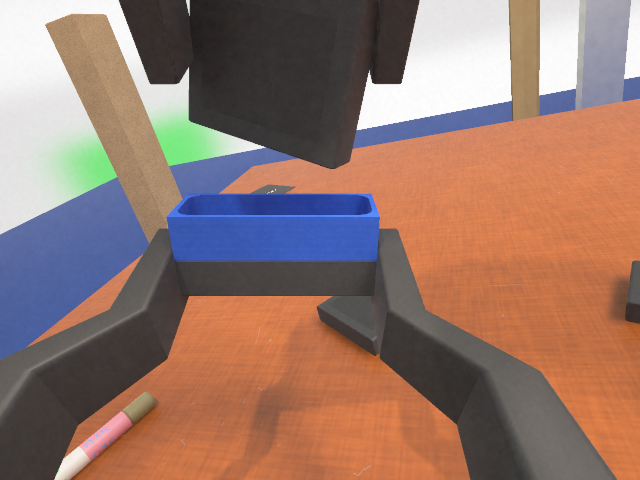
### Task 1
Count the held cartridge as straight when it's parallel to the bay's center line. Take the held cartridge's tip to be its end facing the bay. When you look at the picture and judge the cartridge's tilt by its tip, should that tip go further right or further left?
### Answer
The tip should go further right.
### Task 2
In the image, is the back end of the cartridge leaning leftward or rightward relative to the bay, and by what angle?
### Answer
Rightward, 9°
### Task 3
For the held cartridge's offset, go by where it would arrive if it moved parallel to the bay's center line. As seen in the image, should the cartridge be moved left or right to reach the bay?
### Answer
Right
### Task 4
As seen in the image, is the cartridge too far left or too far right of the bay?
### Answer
Too far left
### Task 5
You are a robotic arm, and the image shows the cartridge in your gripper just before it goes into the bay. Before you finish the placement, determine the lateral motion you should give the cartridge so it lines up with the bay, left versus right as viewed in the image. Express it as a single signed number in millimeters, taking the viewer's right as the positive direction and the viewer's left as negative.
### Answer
+2 mm
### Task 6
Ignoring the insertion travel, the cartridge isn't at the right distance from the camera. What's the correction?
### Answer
Bring it closer to the camera.
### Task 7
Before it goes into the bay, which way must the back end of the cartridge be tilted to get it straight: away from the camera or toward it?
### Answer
The back end must be tilted 4° away from the camera.
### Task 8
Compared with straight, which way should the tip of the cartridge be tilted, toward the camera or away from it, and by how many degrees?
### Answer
Toward the camera, 4°
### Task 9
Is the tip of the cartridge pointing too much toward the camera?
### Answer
No
